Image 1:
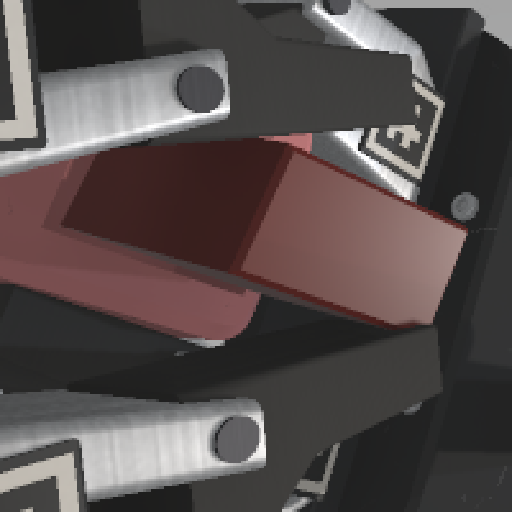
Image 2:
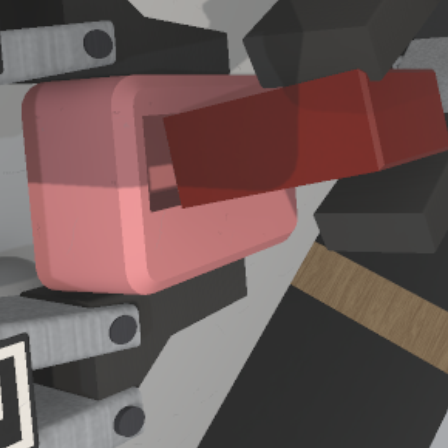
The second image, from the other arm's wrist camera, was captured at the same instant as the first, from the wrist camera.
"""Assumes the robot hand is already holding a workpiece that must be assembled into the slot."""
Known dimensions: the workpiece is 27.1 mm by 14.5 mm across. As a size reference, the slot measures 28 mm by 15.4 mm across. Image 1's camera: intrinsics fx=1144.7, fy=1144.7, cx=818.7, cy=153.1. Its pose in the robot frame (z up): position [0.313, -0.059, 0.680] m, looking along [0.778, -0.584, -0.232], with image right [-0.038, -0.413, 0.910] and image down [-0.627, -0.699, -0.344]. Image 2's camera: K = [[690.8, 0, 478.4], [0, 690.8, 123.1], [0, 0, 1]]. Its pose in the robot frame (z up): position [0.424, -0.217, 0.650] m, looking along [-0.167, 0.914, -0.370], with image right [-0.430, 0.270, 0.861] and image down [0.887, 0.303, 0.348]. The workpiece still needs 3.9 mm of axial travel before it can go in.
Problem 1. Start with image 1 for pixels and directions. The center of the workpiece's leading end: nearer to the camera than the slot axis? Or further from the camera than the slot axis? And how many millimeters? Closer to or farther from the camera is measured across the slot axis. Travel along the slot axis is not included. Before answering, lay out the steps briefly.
Image 1: leading end at x=187, y=207, slot at x=171, y=208
Image 2: leading end at x=226, y=153, slot at x=207, y=154
Let g be the gap along the axis, d the offset away from image 1's camera, and s the offset downward in image 1
s ≈ -0.1 mm
In image 1 it looks 1.8 mm out along the axis: 0.52 g + 0.86 d = 1.8
In image 2 it looks 3.1 mm out along the axis: 0.76 g - 0.57 d - 0.3 s = 3.1
Solving: g = 3.9 mm, d = -0.2 mm
So: nearer, 0.2 mm
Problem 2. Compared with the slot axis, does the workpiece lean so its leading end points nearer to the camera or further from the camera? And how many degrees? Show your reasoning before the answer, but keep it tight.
Leading end at x=187, y=207
30 mm back along its center line: x=329, y=241
If it were straight, that would be at x=342, y=203
The difference has a component of 11.5 px nearer to the camera
At about 7.39 px/mm, that's 11.5 / 7.39 = 1.6 mm
Its tail end leans asin(1.6 / 30) = 3° that way, so its leading end points further from the camera
So: further, 3 degrees
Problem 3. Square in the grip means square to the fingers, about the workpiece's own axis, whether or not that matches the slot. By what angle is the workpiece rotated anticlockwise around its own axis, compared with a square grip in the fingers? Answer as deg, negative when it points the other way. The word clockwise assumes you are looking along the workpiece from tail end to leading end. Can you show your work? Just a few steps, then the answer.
Across its leading end, its midline runs from x=164, y=255 to x=209, y=161
Square in the fingers, that would run from x=189, y=257 to x=186, y=157
So it's rolled about 28° clockwise
So: -28
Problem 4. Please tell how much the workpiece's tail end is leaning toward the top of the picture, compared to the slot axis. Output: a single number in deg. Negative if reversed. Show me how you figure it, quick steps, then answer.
Leading end at x=187, y=207
30 mm back along its center line: x=329, y=241
If it were straight, that would be at x=342, y=203
The difference has a component of 37.1 px toward the bottom of the picture
At about 8.62 px/mm, that's 37.1 / 8.62 = 4.3 mm
Its tail end leans asin(4.3 / 30) = 8° that way, so its leading end points toward the top of the picture
So: -8
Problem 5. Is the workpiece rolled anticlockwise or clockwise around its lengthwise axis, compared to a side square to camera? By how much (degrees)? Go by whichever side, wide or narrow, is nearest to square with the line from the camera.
clockwise, 7 degrees
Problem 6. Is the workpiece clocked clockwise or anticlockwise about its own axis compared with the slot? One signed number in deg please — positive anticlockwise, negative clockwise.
0
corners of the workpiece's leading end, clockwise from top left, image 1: x=116, y=120, x=291, y=196, x=251, y=285, x=65, y=221
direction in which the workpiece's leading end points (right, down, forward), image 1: [-0.84, -0.10, 0.53]
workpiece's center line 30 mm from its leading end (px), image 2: x=376, y=121
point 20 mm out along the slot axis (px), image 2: x=305, y=151
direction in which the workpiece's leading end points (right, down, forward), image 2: [-0.92, 0.19, 0.33]
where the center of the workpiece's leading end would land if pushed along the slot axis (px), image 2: x=208, y=154
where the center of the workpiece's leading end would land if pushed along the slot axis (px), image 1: x=169, y=208
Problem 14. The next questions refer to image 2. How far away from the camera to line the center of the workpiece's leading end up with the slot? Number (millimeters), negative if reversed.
-0.2
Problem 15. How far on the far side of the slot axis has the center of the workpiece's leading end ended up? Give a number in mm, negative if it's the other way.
0.2
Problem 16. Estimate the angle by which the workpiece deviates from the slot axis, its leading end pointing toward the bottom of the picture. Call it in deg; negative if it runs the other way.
9
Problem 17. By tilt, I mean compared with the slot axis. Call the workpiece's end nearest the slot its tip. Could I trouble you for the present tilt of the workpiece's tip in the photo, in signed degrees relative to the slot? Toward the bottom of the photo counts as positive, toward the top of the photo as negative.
+9°
